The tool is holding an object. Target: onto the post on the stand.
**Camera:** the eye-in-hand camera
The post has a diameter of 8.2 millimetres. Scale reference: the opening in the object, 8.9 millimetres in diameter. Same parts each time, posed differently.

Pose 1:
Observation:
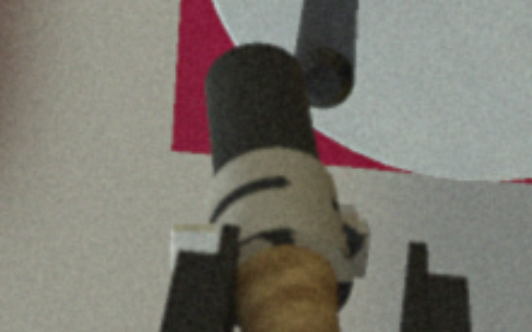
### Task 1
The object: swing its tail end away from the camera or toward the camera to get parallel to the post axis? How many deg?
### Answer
Toward, 18 degrees
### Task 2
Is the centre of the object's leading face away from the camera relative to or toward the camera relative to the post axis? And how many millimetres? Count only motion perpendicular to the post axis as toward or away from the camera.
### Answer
Toward, 0.2 mm
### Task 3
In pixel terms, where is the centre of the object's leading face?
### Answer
(254, 81)
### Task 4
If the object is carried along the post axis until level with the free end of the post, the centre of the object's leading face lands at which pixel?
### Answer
(257, 69)
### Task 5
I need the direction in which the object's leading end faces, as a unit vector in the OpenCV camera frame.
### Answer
[-0.08, -0.49, 0.87]

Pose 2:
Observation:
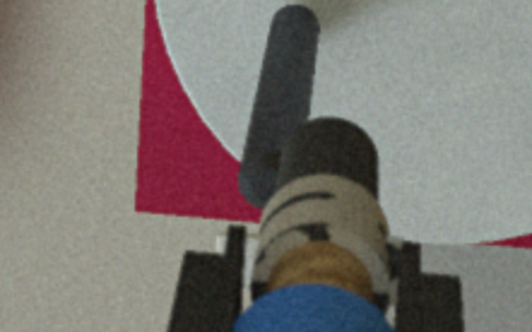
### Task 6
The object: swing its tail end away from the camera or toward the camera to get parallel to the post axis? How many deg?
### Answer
0 degrees
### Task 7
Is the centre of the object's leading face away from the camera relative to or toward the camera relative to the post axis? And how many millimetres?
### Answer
Toward, 4.4 mm
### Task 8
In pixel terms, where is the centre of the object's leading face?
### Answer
(329, 161)
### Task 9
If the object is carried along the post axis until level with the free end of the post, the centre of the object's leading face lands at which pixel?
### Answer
(329, 161)
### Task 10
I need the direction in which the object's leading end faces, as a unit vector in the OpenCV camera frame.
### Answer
[0.08, -0.20, 0.98]

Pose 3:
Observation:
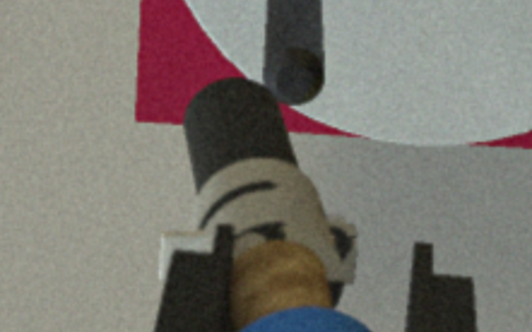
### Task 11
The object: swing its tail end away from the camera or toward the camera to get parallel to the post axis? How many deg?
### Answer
Toward, 6 degrees
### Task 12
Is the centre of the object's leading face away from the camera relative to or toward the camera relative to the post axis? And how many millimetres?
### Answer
Away, 1.9 mm
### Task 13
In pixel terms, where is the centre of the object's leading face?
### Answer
(232, 119)
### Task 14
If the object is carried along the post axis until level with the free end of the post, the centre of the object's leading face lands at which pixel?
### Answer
(234, 92)
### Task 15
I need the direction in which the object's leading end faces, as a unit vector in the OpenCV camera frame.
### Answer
[-0.13, -0.35, 0.93]

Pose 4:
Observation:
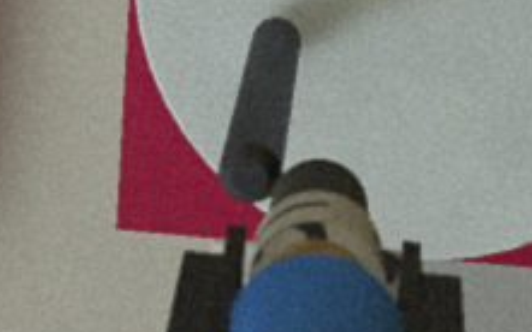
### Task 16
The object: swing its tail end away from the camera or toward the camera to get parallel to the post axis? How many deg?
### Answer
Away, 6 degrees
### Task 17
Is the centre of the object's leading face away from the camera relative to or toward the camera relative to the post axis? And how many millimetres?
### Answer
Away, 1.8 mm
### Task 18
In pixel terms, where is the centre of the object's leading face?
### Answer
(319, 206)
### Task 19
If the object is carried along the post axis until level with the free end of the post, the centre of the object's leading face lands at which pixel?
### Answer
(319, 201)
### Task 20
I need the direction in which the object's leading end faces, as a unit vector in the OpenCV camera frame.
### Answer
[0.05, -0.04, 1.00]

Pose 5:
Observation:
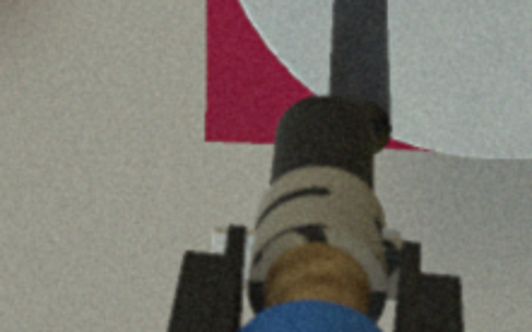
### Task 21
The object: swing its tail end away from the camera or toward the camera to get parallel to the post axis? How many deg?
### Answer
0 degrees
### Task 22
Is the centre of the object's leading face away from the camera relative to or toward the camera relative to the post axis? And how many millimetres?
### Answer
0.0 mm
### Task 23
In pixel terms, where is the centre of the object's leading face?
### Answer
(324, 138)
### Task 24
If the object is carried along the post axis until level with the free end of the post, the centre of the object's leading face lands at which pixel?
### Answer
(324, 133)
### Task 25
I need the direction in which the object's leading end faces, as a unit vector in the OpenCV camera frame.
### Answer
[0.07, -0.29, 0.96]

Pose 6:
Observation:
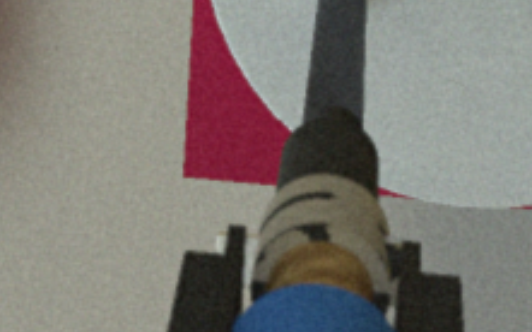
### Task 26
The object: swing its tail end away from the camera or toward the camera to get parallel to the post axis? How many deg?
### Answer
0 degrees
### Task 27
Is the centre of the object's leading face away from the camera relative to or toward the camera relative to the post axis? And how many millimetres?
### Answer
0.0 mm
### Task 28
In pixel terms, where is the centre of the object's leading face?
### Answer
(329, 161)
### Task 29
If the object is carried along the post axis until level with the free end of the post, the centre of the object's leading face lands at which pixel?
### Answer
(331, 139)
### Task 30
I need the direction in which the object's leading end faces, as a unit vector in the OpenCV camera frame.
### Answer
[0.08, -0.20, 0.98]

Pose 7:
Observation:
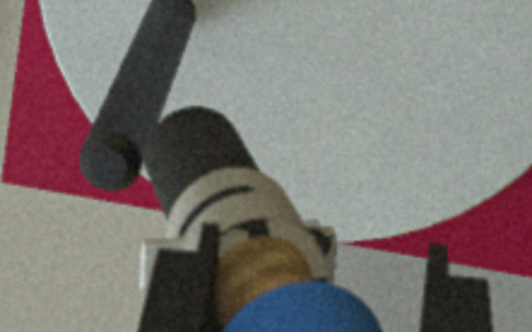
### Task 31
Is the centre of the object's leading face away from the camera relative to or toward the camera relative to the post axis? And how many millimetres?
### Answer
Toward, 6.6 mm
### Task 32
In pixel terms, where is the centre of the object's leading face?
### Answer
(191, 151)
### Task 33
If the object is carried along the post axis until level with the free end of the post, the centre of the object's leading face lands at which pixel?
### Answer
(193, 145)
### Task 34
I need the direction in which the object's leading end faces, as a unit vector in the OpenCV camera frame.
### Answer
[-0.23, -0.23, 0.94]
